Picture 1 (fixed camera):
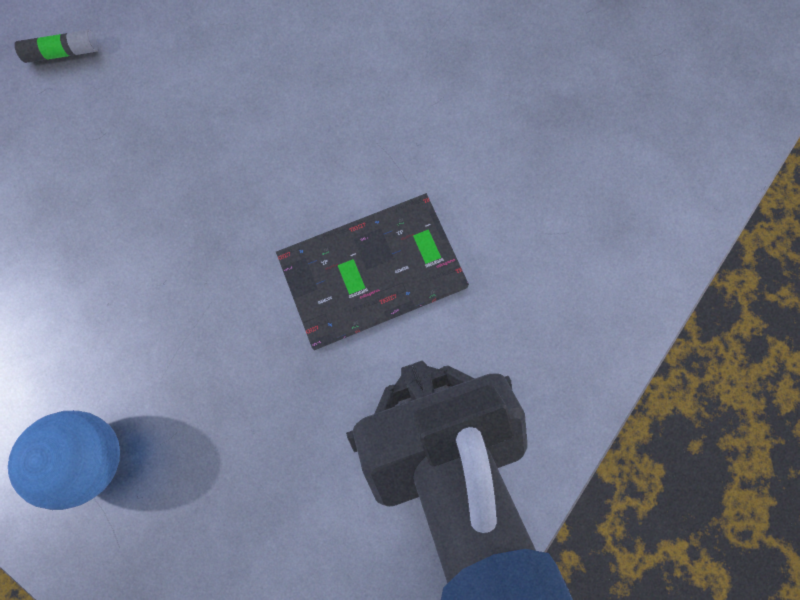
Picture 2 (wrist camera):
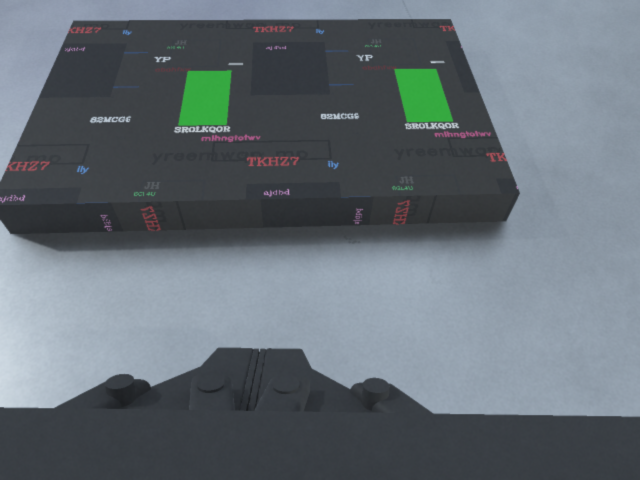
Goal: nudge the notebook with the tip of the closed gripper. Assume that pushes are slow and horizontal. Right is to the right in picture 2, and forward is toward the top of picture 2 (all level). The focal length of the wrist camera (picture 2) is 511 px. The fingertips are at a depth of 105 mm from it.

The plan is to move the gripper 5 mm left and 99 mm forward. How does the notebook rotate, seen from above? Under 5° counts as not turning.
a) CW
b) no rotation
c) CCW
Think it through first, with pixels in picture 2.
The push goes from (260, 373) to (266, 82).
In picture 2, it goes mostly up.
The center of mass is at (265, 109).
The push's line passes through the center of mass.
Pushing up, through the center of mass, slides it with almost no turn.
Answer: b
